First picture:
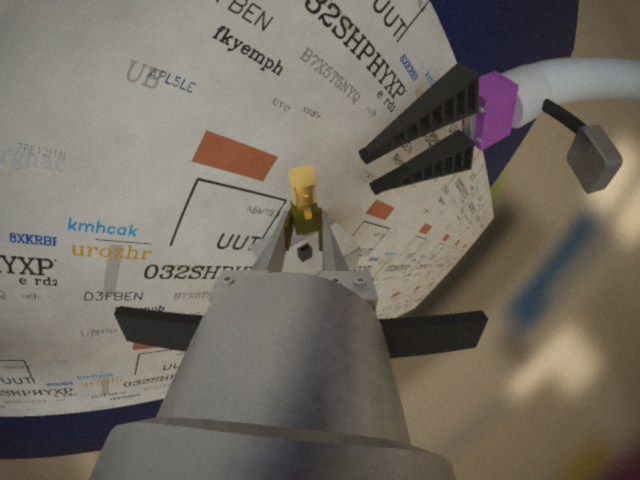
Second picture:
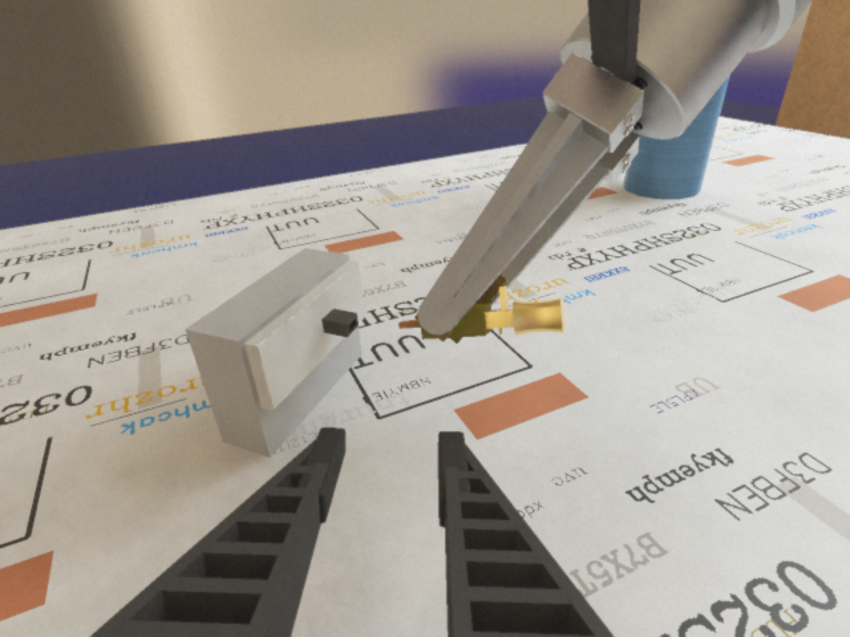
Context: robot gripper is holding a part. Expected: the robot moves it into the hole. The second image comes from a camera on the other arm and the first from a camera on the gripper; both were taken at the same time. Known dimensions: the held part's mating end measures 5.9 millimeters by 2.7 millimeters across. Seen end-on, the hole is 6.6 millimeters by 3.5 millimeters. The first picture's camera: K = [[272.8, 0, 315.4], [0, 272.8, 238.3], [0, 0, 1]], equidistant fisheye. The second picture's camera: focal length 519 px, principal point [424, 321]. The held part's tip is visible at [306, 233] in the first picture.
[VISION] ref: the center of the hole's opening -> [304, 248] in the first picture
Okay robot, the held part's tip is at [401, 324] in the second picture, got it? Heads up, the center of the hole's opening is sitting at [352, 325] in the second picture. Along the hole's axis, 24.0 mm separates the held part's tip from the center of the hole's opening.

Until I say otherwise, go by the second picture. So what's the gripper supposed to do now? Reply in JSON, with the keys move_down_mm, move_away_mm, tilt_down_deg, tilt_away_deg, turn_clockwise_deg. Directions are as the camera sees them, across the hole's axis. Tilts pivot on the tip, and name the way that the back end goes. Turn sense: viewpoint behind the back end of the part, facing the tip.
{"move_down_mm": 4.3, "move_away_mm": 2.3, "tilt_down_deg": 13, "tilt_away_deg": 1, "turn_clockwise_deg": -21}
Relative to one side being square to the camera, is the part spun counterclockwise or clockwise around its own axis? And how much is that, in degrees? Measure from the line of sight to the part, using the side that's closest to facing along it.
Can't tell exactly from this view: probably between 8 degrees clockwise and 37 degrees counterclockwise. I'd look again from closer, or from another side.
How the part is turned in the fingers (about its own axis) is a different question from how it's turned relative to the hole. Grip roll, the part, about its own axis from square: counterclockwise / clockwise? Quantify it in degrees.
Hard to tell from this view: probably between 12 degrees clockwise and 20 degrees counterclockwise. I'd look again from closer, or from another side.
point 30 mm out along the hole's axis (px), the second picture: [414, 337]
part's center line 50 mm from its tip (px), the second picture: [518, 317]
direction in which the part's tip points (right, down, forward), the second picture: [-0.94, 0.06, 0.35]
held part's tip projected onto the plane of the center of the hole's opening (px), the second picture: [352, 315]
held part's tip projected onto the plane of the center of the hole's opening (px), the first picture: [307, 252]
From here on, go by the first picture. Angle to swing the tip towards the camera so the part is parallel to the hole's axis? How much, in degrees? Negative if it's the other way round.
13
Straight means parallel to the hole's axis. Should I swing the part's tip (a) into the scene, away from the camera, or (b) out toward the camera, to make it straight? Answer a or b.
b
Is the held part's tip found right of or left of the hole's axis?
right
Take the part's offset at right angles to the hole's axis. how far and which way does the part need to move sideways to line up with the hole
1.9 mm left
